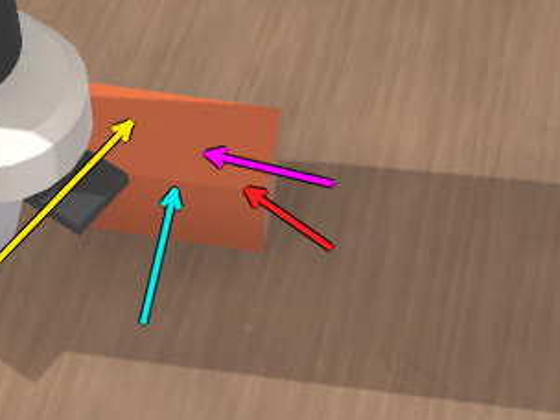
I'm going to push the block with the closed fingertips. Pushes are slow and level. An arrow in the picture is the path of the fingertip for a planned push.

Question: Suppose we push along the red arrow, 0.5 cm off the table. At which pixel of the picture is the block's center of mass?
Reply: (176, 167)

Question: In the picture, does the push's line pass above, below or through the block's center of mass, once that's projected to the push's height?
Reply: Above it

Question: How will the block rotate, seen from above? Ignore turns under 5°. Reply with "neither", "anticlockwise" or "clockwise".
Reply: anticlockwise
